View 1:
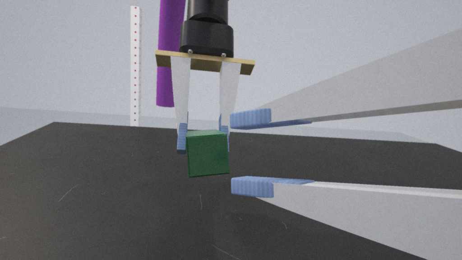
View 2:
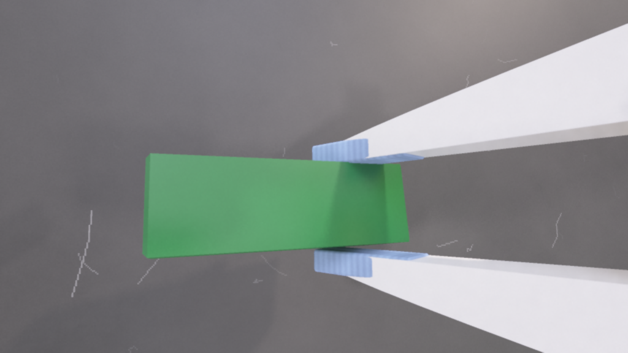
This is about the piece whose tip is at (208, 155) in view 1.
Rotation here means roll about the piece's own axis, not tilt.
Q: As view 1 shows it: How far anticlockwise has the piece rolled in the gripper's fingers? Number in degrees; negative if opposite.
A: 8
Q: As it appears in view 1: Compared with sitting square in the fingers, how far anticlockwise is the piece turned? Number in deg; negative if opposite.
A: 8
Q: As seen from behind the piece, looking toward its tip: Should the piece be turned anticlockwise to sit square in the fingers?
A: yes
